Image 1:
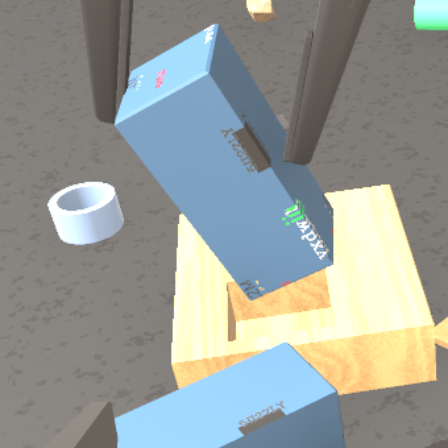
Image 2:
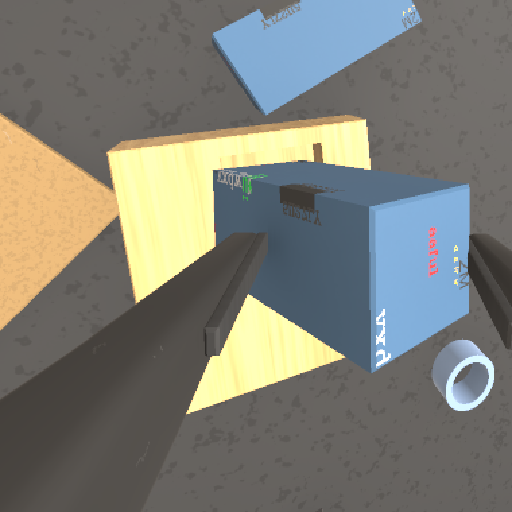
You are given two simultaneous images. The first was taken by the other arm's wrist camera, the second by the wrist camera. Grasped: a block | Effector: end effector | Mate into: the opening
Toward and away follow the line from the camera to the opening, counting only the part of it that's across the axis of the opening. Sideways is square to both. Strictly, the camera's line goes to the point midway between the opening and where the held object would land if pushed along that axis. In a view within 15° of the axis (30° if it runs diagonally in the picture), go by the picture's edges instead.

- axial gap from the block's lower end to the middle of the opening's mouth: 17.6 mm
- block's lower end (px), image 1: [293, 255]
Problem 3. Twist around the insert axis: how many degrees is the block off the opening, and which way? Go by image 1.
7°, clockwise
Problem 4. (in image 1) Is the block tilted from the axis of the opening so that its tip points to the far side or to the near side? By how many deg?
1° to the far side
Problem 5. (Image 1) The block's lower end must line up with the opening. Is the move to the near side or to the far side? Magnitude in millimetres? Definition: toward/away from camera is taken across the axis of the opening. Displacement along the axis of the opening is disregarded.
1.7 mm to the far side
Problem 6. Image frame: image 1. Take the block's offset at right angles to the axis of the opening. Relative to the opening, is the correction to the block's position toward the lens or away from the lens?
Away from the lens
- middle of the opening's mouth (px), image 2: [278, 196]
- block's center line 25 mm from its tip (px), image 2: [308, 227]
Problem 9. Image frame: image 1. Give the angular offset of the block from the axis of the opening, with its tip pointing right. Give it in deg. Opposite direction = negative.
22
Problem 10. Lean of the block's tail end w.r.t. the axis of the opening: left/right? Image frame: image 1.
left
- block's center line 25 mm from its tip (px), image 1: [250, 192]
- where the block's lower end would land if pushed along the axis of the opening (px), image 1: [301, 302]
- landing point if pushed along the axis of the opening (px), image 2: [256, 196]
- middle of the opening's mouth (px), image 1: [278, 303]
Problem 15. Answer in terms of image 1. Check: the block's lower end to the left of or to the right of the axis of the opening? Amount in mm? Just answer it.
7.2 mm right
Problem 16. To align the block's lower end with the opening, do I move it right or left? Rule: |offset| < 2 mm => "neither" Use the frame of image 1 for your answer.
left
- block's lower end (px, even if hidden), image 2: [261, 211]
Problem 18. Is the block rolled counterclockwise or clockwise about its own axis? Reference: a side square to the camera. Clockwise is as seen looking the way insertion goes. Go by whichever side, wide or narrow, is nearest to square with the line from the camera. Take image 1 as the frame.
clockwise
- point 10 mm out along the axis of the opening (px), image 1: [274, 276]
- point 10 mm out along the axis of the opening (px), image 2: [282, 204]
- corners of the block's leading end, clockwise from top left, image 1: [258, 246], [332, 212], [332, 264], [253, 299]
